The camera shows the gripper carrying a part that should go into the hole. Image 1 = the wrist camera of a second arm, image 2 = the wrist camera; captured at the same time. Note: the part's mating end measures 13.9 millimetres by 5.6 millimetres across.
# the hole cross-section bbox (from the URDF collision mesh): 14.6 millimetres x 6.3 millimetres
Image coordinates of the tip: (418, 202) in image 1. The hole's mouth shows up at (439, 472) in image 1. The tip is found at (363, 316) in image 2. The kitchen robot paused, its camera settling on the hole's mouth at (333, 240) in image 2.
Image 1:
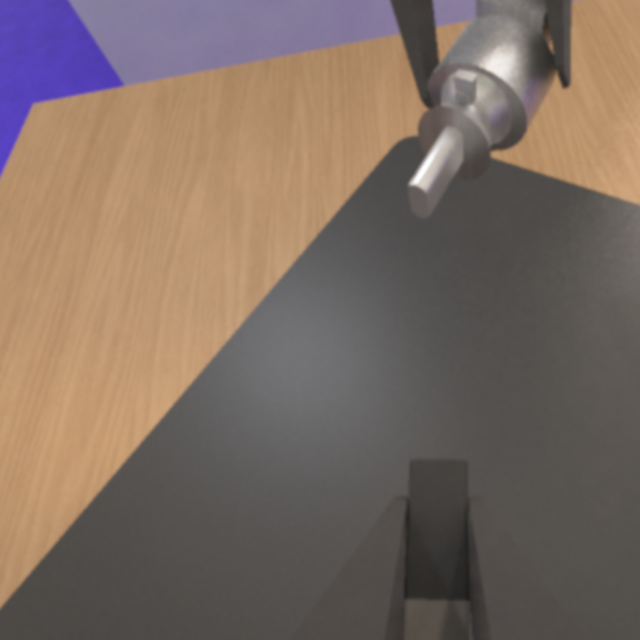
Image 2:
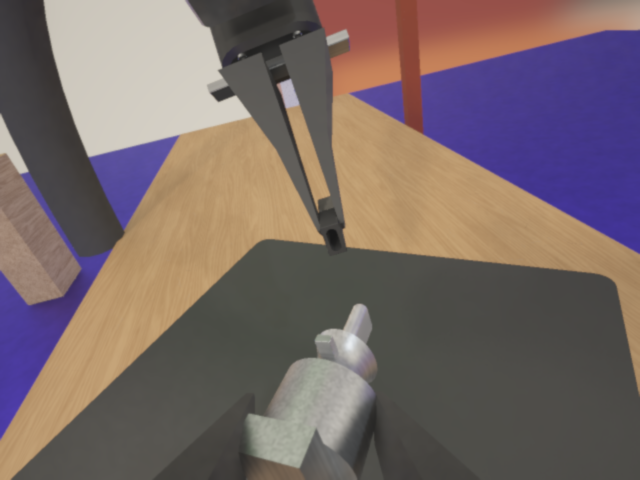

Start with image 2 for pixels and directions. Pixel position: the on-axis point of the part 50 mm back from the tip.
(315, 433)

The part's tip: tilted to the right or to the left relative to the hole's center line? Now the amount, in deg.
Right, 25 deg

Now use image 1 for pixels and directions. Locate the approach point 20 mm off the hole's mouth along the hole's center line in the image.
(441, 375)

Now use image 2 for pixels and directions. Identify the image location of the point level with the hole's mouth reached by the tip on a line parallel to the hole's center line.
(345, 237)

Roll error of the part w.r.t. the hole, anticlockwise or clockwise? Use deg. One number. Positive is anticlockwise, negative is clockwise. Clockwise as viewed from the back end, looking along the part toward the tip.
-1

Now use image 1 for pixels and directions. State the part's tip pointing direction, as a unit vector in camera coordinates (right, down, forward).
[-0.44, 0.77, -0.47]

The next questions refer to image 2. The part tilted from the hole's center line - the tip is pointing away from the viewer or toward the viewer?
Toward

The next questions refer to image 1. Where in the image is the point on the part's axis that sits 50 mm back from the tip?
(494, 78)

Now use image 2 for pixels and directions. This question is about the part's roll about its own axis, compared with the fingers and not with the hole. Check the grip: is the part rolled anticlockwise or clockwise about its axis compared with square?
Anticlockwise

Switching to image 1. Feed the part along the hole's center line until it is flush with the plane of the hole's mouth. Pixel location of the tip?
(405, 473)

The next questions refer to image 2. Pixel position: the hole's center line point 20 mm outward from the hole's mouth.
(336, 258)

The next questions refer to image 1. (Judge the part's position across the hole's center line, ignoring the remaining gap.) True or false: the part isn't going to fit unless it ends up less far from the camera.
True

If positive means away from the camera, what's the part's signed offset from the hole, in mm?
+1.2 mm
